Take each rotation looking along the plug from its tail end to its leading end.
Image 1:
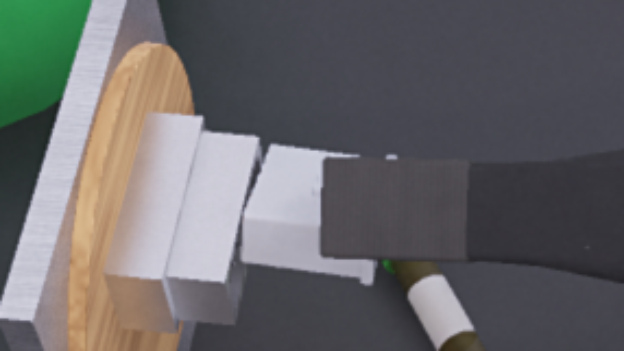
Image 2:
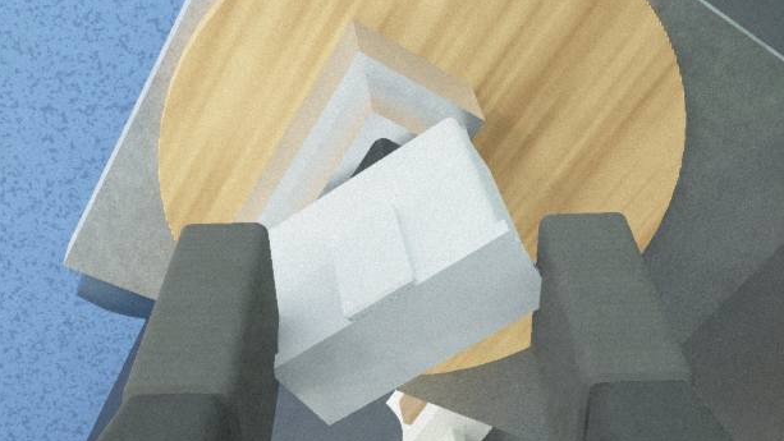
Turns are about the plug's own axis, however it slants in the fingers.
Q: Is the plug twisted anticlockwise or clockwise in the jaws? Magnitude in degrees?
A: Anticlockwise, 30°
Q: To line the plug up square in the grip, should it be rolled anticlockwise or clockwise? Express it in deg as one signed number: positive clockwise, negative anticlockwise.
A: 30
